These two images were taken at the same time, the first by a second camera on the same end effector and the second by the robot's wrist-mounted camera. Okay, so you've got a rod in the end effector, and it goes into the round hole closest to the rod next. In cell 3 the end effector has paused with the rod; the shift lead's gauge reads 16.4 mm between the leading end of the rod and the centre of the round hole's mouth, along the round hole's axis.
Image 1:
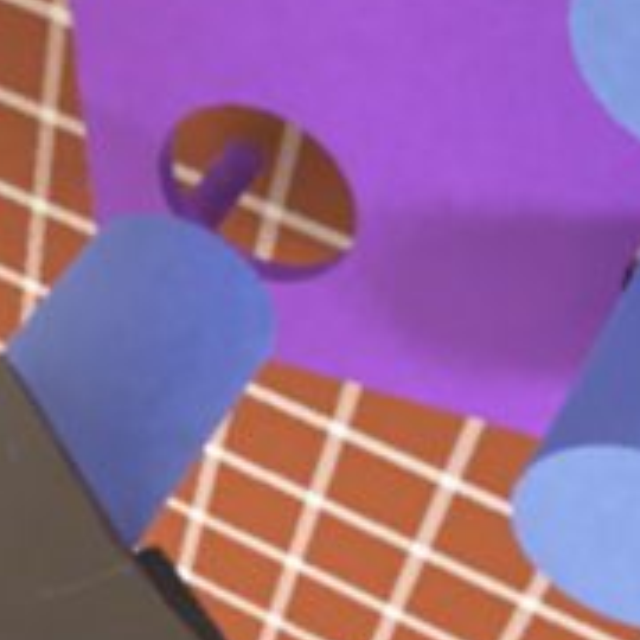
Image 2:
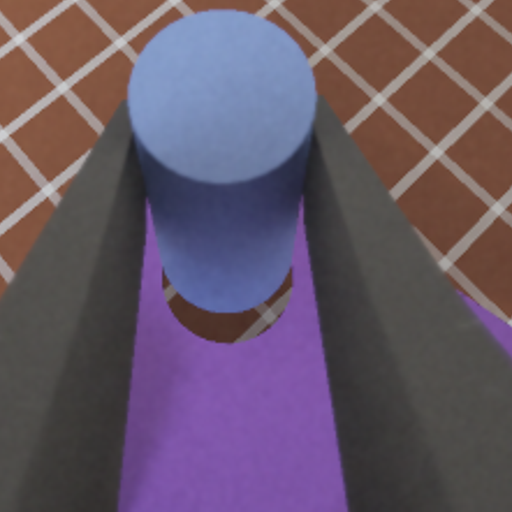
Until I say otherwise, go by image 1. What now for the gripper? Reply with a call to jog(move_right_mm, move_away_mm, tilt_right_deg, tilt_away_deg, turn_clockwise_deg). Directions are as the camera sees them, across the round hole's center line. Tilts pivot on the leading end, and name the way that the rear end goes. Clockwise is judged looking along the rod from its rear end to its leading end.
jog(-0.1, 0.0, 0, 0, 0)
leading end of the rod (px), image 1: (178, 299)
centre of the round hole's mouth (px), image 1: (255, 196)
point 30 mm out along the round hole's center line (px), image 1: (107, 392)
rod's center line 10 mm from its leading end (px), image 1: (127, 367)
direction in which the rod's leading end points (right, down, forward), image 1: [0.55, -0.68, 0.49]
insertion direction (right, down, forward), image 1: [0.55, -0.68, 0.49]
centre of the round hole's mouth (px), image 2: (227, 273)
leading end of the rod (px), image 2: (226, 243)
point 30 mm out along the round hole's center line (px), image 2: (226, 212)
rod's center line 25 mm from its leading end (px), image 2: (224, 183)
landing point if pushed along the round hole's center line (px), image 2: (226, 274)
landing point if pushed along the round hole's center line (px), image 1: (256, 196)
